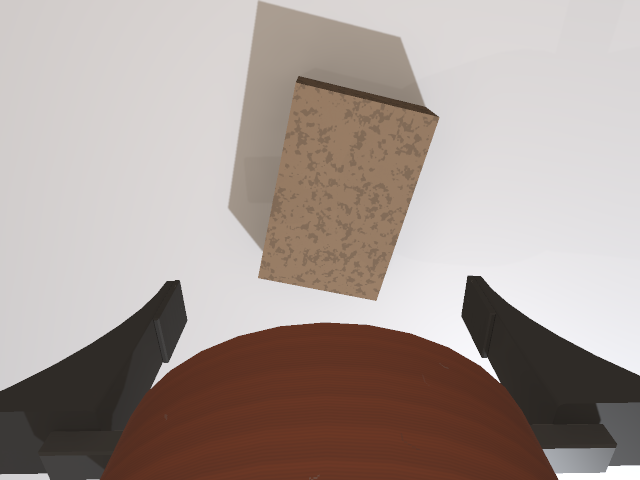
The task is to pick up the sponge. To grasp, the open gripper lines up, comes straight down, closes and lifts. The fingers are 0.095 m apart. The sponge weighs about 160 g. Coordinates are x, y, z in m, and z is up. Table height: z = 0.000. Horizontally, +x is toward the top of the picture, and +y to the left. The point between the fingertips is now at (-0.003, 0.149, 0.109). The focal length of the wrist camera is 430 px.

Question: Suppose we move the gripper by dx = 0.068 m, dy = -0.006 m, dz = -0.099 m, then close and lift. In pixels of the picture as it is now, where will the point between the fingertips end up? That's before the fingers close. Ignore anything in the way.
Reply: (334, 60)

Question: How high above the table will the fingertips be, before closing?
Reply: 0.011 m

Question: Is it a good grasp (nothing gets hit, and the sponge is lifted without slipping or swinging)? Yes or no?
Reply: No

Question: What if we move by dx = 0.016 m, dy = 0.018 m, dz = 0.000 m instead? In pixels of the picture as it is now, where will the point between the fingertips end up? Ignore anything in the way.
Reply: (268, 257)

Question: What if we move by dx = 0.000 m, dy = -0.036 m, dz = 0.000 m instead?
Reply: (430, 298)
